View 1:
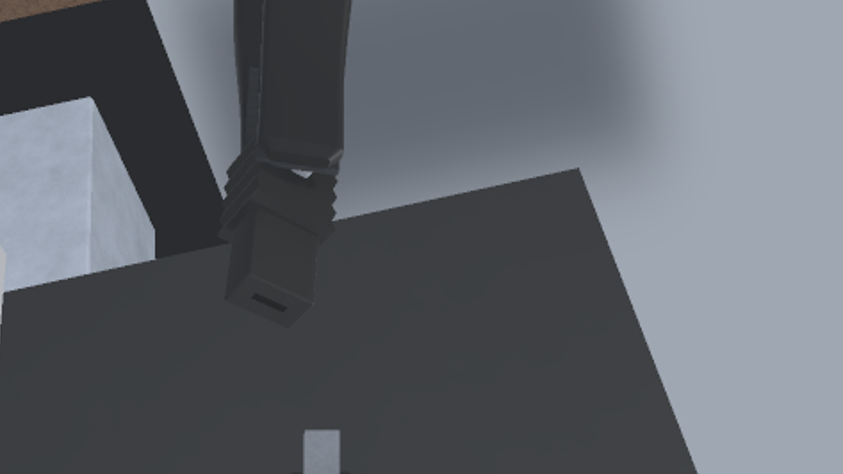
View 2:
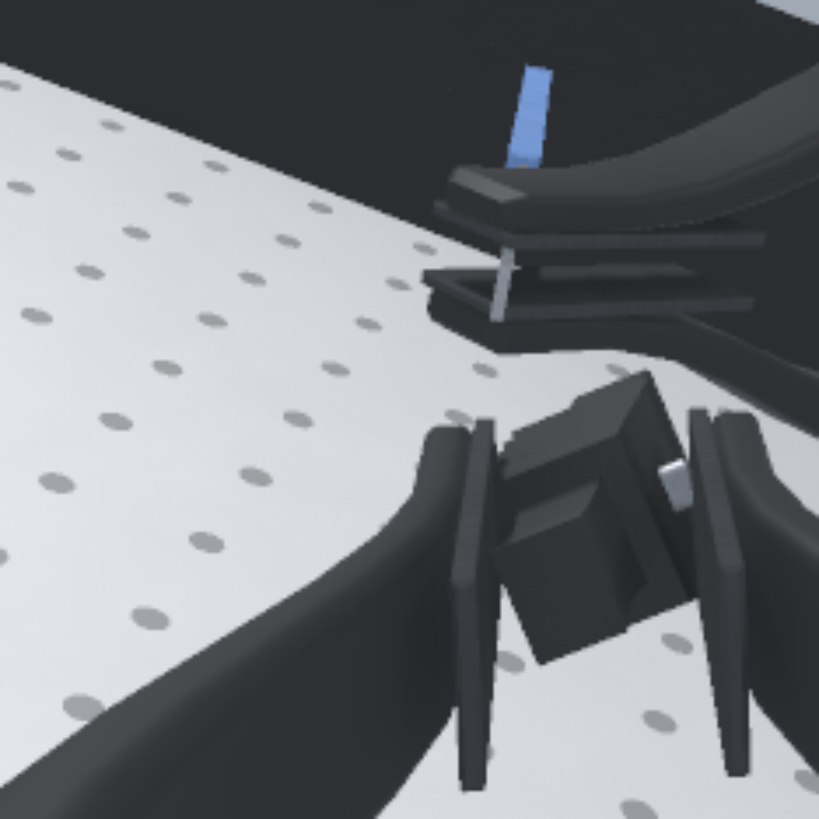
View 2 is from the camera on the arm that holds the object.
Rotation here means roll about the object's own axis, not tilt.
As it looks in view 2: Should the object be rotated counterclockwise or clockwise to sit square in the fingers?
Clockwise

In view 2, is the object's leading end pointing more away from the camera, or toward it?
Away
